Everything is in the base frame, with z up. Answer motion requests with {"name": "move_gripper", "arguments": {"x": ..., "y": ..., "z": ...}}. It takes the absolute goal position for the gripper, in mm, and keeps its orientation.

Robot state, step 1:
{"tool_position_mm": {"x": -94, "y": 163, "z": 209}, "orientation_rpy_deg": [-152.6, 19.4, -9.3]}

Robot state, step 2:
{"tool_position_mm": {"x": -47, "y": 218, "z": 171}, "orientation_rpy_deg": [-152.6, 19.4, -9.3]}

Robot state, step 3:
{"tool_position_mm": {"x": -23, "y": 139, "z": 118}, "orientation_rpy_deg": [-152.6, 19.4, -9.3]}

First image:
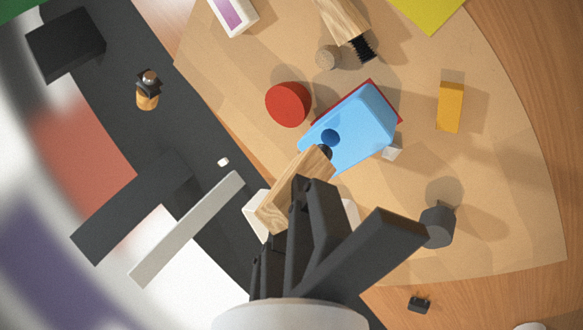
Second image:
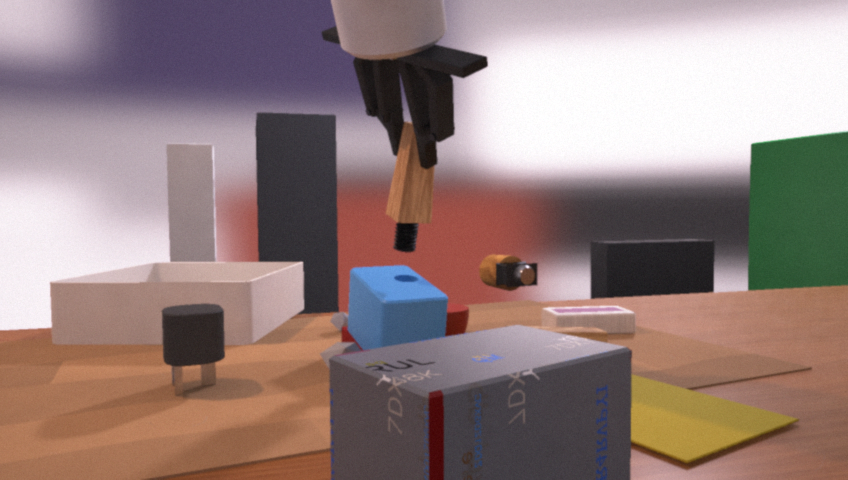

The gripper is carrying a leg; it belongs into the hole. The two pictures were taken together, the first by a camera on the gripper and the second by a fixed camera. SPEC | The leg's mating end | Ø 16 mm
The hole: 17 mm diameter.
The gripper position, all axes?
{"x": -23, "y": 139, "z": 118}

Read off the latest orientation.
[-152.6, 19.4, -9.3]

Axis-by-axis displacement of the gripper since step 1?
{"x": 71, "y": -24, "z": -91}
